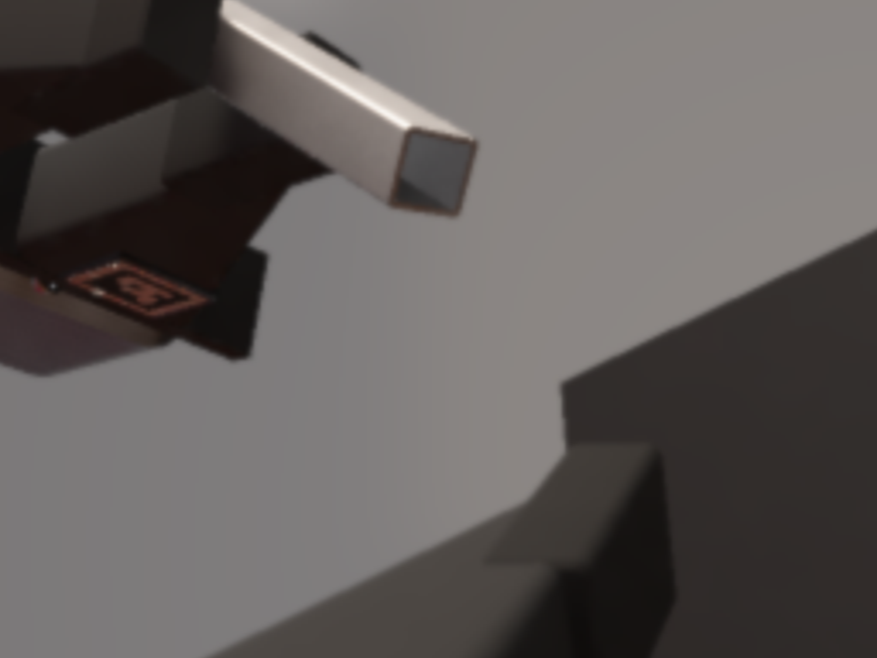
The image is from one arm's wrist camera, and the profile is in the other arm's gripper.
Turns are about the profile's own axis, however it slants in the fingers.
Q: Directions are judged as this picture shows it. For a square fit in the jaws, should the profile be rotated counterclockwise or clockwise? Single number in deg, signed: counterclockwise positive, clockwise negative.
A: -19
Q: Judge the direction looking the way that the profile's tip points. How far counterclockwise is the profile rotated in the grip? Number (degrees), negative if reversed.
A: -19
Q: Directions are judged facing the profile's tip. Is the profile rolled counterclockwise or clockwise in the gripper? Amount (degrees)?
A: counterclockwise, 19 degrees
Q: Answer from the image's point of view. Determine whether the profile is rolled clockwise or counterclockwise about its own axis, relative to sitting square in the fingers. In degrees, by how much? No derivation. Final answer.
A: counterclockwise, 19 degrees
